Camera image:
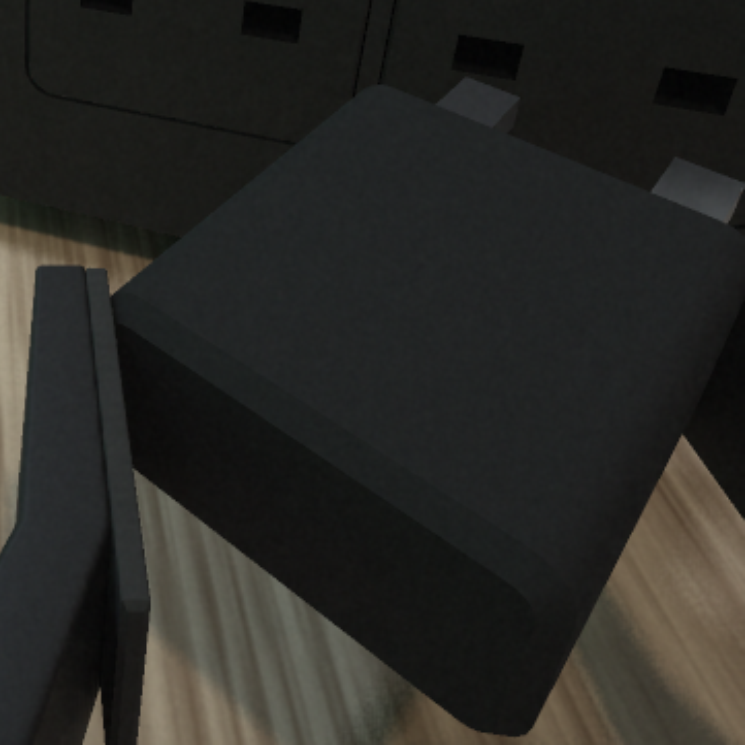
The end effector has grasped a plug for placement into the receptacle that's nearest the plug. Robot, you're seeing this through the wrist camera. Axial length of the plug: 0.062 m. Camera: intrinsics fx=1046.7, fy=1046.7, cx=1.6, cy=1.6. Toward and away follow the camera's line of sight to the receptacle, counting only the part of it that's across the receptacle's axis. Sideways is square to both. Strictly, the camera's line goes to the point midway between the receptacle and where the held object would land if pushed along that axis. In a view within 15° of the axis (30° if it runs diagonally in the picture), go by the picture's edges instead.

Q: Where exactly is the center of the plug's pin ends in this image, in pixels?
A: [591, 138]
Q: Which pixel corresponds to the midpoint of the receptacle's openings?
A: [587, 73]
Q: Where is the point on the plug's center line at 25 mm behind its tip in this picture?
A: [496, 253]
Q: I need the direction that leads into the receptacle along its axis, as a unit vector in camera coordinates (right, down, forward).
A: [0.35, -0.44, 0.83]
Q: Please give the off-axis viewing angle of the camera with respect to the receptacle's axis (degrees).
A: 30
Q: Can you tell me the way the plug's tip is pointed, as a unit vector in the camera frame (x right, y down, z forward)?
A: [0.71, -0.35, 0.61]
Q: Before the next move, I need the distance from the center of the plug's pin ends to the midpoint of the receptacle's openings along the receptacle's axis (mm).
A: 12.1
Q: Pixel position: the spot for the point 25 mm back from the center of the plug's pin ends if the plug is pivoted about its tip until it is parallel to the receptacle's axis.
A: [623, 291]
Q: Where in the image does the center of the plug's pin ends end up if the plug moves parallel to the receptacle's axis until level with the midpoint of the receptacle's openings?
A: [580, 83]
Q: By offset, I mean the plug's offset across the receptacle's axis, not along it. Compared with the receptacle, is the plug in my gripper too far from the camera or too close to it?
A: It's too far from the camera.
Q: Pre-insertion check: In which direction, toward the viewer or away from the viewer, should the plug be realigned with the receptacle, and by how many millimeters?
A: Toward the viewer, 1.1 mm
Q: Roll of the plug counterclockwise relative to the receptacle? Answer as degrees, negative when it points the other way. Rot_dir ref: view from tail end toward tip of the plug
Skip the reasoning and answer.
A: 0
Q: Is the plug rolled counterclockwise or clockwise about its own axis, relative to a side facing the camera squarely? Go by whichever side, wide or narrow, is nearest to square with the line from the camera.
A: counterclockwise
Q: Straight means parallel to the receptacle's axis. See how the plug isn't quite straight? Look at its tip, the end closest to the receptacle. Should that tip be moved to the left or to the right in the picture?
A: Left
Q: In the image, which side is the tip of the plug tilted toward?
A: Right
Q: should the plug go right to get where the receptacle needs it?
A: yes
